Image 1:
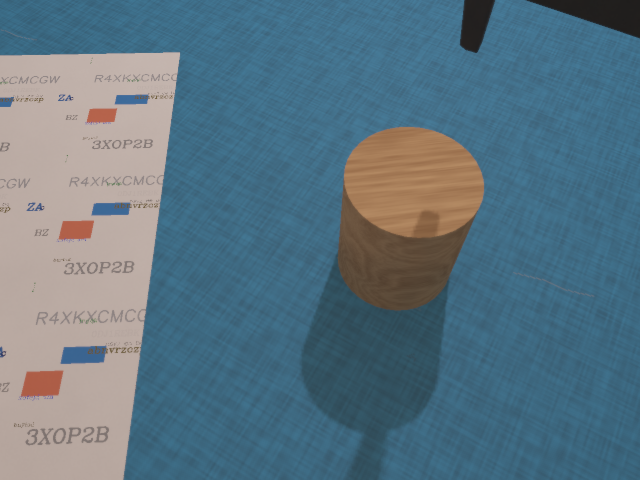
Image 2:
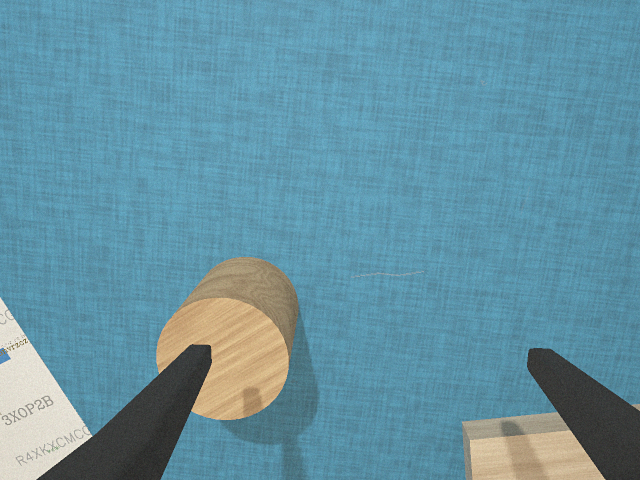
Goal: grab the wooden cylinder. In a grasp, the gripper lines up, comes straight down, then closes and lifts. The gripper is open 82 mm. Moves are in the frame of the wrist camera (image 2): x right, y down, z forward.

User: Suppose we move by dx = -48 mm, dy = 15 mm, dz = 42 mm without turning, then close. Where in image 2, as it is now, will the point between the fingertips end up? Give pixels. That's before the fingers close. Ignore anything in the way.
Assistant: (215, 372)

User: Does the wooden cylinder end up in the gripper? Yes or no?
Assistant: No

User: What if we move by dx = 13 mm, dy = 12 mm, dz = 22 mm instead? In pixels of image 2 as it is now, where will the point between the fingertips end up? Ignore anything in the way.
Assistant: (403, 378)
